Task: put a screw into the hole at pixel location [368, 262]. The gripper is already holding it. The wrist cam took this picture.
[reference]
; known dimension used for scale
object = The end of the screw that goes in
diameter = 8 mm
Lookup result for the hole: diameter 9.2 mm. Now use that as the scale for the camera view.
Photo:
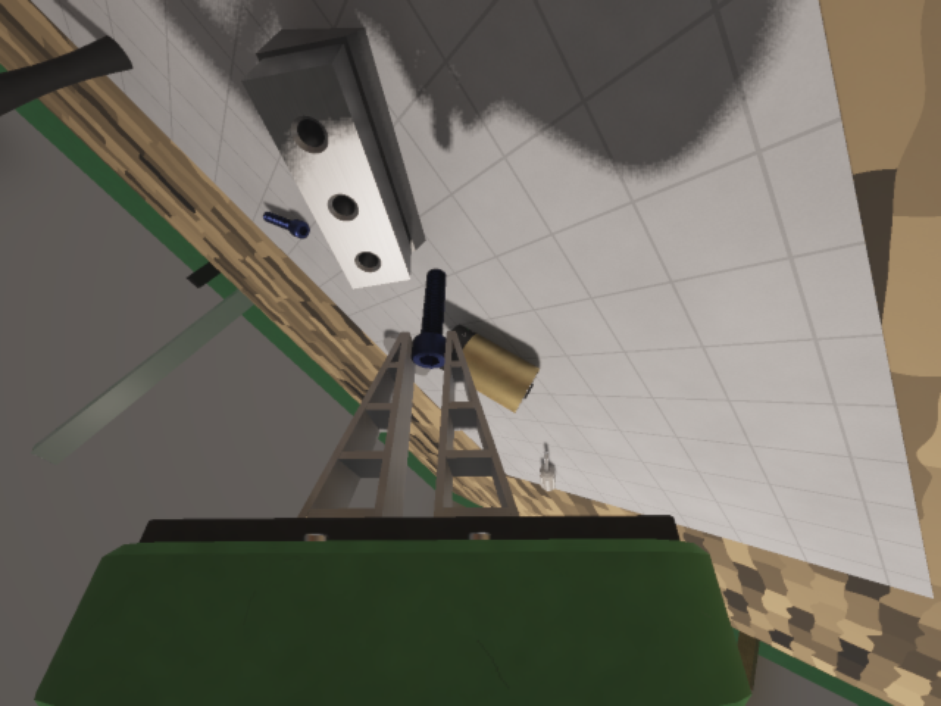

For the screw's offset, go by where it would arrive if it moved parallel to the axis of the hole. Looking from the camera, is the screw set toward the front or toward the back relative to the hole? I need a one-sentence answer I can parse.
It is set toward the front.
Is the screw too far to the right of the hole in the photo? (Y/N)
Y
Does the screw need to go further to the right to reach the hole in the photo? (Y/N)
N
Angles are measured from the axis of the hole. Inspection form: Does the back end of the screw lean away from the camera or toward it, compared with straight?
The back end leans 7° away from the camera.
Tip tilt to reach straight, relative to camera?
7° away from the camera.
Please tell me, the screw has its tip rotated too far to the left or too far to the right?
Too far to the right.
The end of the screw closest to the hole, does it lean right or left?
It leans right.
